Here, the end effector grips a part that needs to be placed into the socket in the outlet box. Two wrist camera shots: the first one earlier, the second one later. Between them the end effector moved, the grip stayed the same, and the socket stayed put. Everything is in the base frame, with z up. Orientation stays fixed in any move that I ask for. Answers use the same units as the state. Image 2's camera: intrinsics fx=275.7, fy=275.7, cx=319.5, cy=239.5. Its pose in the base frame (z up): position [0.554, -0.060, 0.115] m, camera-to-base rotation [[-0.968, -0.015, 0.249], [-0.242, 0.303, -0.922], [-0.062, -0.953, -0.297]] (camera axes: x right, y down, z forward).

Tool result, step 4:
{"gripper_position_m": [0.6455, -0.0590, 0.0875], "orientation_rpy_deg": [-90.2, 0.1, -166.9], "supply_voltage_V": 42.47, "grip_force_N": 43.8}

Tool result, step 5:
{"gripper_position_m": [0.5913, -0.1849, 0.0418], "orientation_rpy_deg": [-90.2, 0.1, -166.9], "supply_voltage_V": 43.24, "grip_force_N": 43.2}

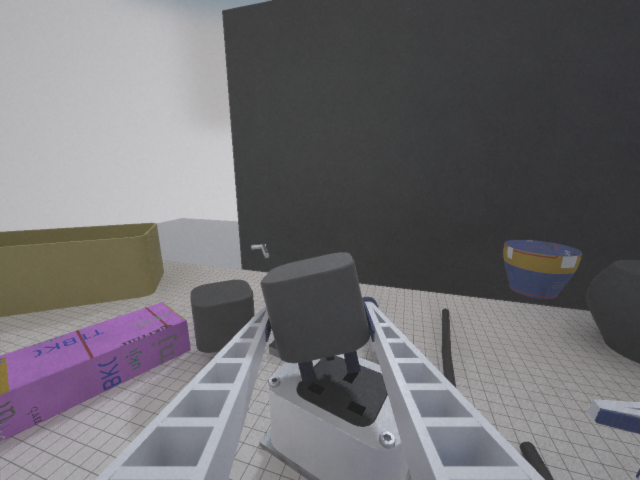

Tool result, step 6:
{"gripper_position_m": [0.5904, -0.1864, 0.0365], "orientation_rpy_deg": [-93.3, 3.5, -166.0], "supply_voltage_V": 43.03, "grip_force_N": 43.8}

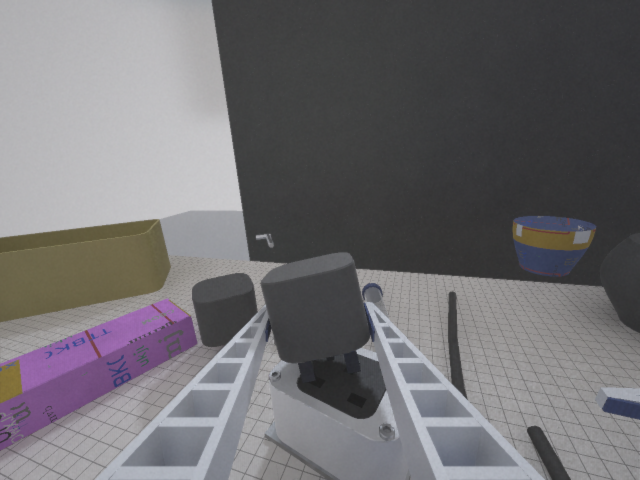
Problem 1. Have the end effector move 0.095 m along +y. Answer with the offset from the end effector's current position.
[0.0000, 0.0950, 0.0000]
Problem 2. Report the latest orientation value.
[-93.3, 3.5, -166.0]
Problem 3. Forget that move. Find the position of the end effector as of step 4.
[0.6455, -0.0590, 0.0875]
